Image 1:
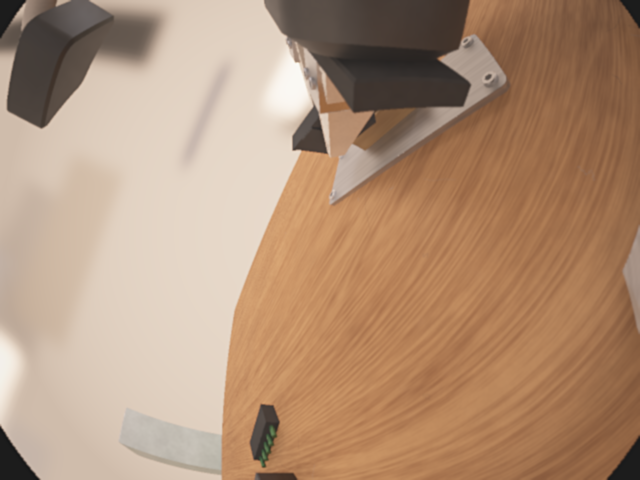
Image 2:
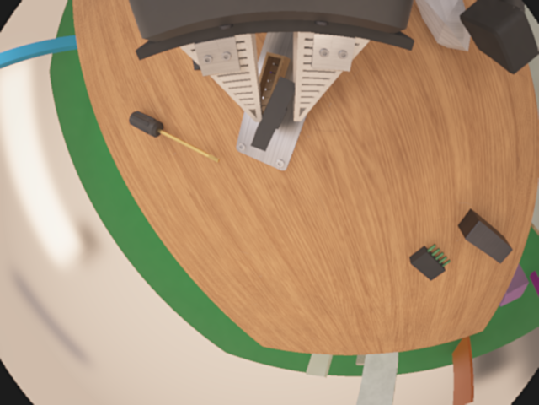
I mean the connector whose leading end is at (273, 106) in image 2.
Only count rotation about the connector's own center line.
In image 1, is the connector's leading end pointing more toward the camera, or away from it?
Away
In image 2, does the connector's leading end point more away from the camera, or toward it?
Away
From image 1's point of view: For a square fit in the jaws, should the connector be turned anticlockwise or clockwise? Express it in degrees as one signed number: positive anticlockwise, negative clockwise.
26.0
